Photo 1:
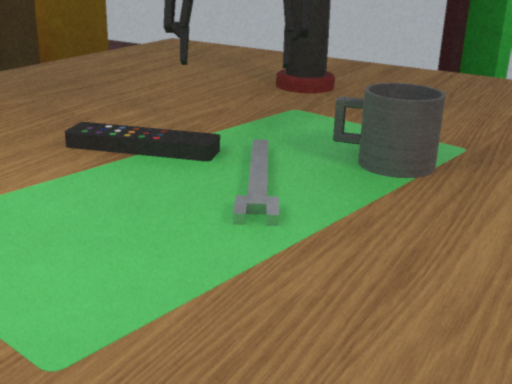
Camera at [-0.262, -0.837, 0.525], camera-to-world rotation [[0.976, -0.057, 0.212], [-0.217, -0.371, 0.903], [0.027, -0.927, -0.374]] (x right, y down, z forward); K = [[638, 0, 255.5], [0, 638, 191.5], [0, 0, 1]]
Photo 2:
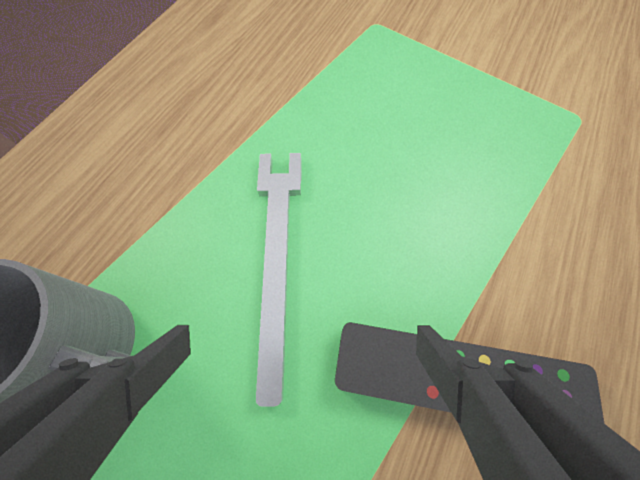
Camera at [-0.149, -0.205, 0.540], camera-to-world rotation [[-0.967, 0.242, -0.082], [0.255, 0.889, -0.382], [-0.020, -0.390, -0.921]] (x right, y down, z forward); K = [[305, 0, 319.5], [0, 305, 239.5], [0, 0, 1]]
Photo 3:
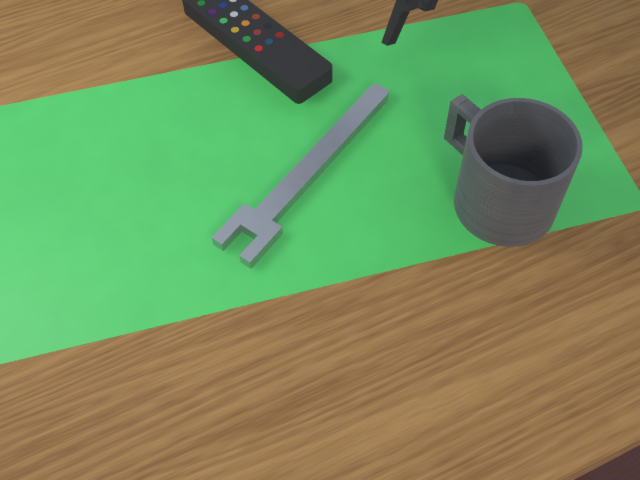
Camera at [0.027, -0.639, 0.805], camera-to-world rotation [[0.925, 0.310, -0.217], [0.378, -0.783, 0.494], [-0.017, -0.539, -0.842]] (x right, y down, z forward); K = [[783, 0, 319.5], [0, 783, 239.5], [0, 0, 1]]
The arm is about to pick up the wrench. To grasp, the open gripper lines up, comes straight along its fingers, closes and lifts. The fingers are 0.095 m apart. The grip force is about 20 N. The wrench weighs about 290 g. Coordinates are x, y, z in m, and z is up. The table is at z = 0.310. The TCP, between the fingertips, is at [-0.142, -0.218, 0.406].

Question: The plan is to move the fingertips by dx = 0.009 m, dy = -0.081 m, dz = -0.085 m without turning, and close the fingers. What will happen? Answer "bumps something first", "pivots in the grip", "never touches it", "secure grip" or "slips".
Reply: secure grip

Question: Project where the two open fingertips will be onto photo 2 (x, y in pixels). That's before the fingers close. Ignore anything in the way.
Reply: [214, 247] and [336, 246]

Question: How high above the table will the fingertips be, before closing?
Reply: 0.011 m
